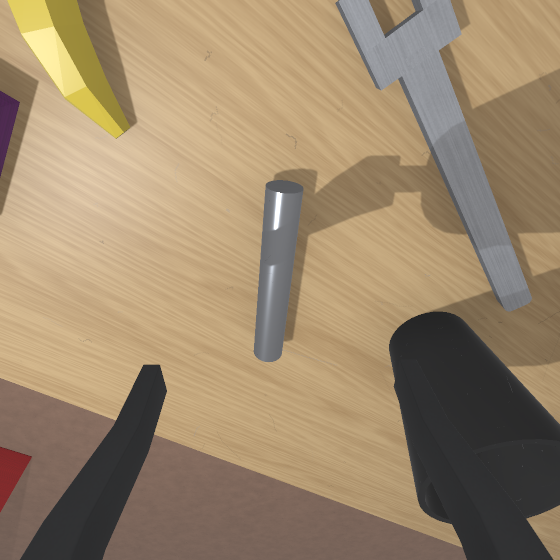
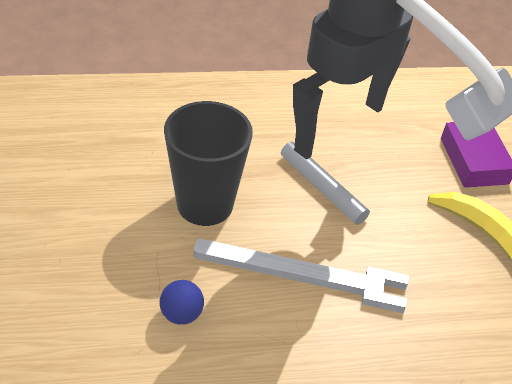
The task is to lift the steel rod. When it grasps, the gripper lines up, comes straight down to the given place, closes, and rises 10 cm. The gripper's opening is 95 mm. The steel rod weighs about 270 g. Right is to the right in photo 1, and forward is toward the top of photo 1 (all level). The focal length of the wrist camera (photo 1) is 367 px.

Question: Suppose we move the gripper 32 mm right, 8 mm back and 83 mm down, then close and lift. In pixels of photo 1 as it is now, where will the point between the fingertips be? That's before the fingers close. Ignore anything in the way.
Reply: (331, 279)

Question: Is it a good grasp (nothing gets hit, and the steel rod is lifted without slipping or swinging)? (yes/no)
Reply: yes

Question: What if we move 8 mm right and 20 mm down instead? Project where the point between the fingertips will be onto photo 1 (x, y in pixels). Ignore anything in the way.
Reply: (296, 342)

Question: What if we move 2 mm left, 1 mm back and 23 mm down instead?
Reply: (274, 338)
